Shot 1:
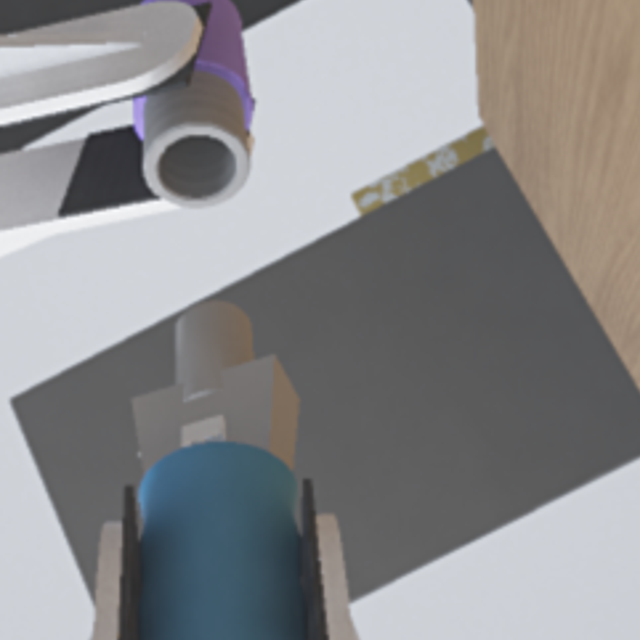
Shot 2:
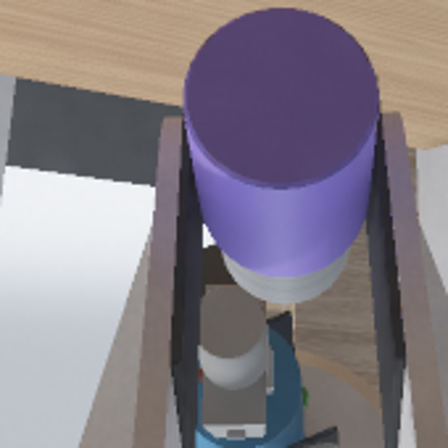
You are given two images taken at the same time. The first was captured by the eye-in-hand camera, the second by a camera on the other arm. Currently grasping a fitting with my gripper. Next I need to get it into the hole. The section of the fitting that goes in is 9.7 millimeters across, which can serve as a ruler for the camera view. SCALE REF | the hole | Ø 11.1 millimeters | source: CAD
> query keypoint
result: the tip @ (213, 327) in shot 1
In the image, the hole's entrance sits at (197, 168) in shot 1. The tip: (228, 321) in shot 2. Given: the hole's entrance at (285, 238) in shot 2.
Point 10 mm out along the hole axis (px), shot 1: (201, 212)
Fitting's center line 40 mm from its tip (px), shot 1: (221, 587)
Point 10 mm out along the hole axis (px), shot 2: (286, 266)
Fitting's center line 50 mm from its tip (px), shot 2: (248, 424)
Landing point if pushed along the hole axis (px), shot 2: (218, 258)
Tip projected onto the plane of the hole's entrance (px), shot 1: (204, 212)
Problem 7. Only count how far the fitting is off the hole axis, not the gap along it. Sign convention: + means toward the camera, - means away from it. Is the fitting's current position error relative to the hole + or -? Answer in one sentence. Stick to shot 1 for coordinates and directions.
The error is -.
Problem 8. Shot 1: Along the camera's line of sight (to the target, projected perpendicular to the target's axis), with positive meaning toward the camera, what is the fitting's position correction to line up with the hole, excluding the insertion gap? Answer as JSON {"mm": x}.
{"mm": 8.0}
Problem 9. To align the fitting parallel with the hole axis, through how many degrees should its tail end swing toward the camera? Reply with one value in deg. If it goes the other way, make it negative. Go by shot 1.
0
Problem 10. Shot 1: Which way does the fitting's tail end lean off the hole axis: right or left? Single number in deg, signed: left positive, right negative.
2
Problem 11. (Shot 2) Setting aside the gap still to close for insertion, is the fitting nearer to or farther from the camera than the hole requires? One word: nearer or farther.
nearer
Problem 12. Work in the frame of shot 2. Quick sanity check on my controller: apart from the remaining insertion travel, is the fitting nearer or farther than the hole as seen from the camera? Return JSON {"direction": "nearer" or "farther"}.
{"direction": "nearer"}
